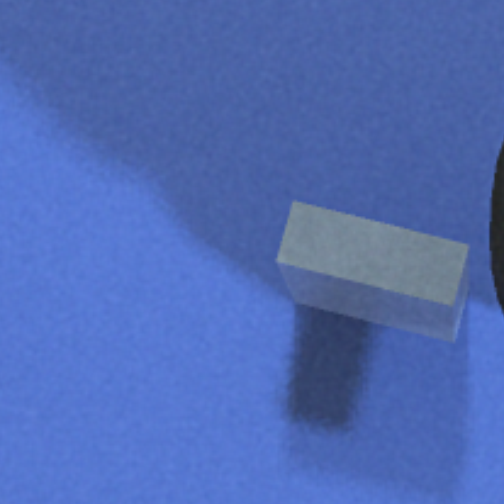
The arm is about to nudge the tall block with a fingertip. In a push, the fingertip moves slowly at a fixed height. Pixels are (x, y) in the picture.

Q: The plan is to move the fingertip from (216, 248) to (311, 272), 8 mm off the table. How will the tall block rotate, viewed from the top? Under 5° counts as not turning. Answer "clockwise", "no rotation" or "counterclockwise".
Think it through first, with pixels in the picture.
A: In the picture, it goes mostly right.
The center of mass is at (377, 275). Projected to the push's height, it's at (381, 290).
The push's line passes through the center of mass.
Pushing right, through the center of mass, slides it with almost no turn.
Answer: no rotation
